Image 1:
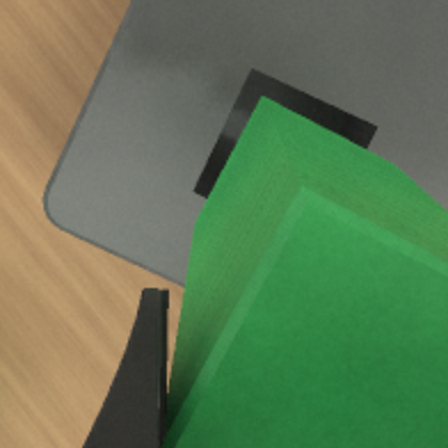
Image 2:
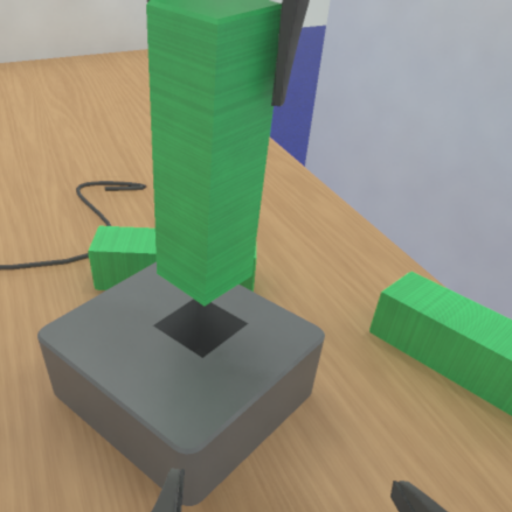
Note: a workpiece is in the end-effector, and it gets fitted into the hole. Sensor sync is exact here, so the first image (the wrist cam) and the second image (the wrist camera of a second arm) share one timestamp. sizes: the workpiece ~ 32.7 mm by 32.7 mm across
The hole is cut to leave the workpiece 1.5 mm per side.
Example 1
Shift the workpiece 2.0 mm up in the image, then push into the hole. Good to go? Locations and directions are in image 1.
Not yet. Swing the workpiece's rear end 2° right, pivoting on its leading end. Twist it 2° counterclockwise, as seen from its rear end. Then make that move, and push it straight in.
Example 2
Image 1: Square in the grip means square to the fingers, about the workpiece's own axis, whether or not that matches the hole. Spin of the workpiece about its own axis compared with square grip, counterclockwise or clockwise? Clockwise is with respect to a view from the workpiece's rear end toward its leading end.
Clockwise
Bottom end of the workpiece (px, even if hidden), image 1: [292, 192]
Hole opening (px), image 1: [284, 159]
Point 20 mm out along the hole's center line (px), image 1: [292, 175]
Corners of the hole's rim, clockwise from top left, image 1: [251, 67], [378, 126], [317, 250], [192, 191]
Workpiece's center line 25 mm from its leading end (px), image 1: [301, 216]
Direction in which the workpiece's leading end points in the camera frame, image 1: [0.09, -0.06, 0.99]
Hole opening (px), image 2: [200, 324]
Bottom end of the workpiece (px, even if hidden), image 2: [204, 276]
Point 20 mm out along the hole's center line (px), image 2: [200, 294]
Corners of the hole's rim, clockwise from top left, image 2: [152, 325], [198, 295], [248, 323], [202, 358]
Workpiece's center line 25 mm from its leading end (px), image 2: [206, 232]
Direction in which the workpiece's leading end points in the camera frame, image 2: [-0.02, 0.69, 0.72]
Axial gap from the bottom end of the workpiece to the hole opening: 29.5 mm
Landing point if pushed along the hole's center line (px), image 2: [203, 322]
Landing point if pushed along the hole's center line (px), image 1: [280, 167]
